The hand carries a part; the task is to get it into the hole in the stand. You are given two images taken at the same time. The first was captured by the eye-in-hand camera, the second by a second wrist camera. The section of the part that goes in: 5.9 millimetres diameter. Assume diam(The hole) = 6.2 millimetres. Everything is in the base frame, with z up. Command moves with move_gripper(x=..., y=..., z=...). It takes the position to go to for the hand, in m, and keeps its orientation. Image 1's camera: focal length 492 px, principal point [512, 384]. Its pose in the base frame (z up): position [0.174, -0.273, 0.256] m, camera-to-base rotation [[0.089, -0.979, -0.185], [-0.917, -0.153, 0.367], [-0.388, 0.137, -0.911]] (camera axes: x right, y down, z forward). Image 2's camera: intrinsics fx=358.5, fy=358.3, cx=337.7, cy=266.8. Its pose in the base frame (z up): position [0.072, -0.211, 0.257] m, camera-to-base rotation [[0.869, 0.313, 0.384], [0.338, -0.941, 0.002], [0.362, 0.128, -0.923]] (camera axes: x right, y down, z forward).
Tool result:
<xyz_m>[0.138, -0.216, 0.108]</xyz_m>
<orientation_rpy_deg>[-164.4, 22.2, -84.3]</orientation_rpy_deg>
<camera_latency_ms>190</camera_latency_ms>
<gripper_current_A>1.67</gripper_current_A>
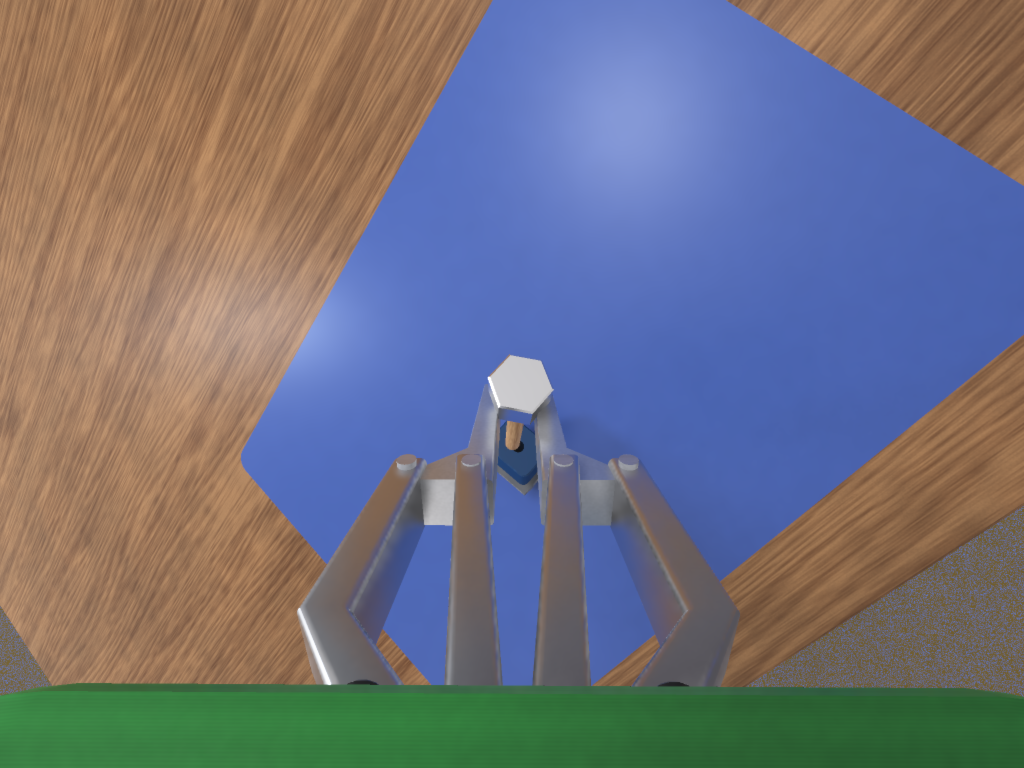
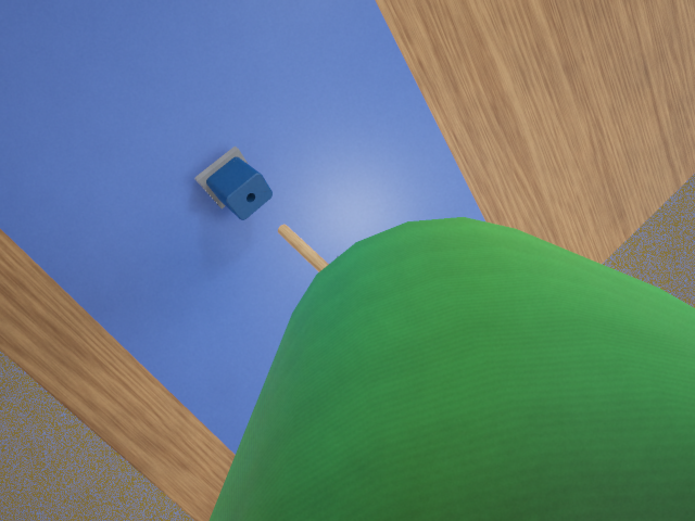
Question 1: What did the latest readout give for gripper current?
1.67 A
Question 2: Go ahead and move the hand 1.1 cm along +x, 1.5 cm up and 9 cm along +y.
move_gripper(x=0.149, y=-0.126, z=0.123)
